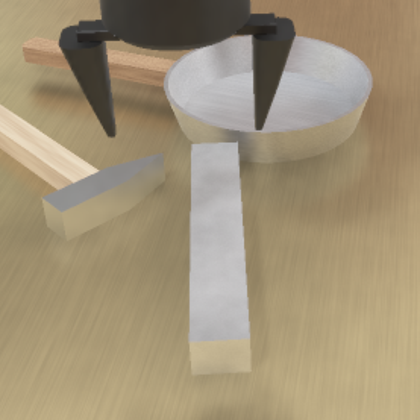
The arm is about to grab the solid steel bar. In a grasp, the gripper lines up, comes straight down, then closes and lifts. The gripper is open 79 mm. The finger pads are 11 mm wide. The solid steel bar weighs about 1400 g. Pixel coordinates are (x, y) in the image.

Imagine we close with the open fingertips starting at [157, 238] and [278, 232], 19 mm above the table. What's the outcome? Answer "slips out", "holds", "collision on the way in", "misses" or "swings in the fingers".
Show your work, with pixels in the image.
Way in: clear.
The fingers overlap it by 7 mm from their tips.
Width at the pads: 33 mm
Once gripped, the pads press on it head-on.
Weight: about 1400 g
Center of mass: [217, 243], 1 mm horizontally from the middle of where it's gripped
The pads can hold that.
Answer: holds
